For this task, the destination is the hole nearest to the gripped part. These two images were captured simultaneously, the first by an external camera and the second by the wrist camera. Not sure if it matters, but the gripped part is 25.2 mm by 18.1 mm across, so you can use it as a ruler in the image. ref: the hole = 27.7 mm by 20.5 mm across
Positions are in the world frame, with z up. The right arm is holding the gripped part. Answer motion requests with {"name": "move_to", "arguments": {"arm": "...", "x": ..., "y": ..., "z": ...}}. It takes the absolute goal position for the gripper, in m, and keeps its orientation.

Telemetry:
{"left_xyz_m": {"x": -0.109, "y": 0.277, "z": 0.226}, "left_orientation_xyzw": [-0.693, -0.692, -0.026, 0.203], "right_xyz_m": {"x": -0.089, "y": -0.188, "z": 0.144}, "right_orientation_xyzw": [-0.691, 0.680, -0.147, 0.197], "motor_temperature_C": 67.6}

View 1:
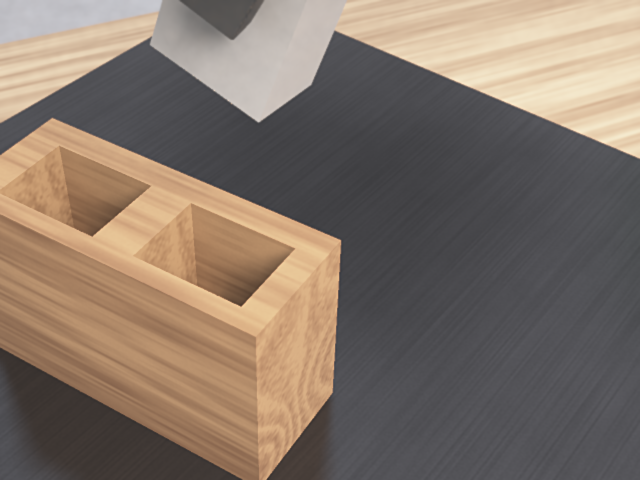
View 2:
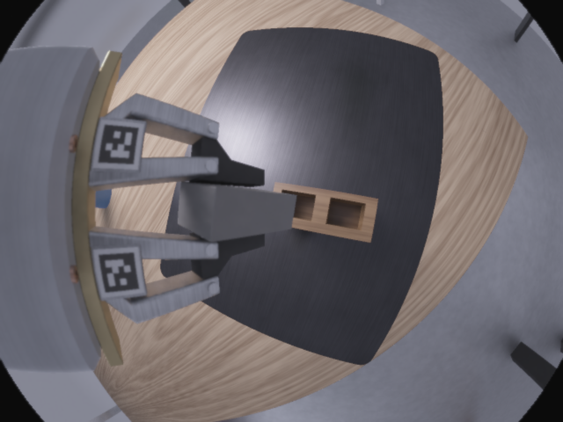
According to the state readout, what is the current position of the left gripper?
{"x": -0.109, "y": 0.277, "z": 0.226}
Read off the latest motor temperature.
67.6 C
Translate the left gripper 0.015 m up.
{"name": "move_to", "arguments": {"arm": "left", "x": -0.109, "y": 0.277, "z": 0.241}}
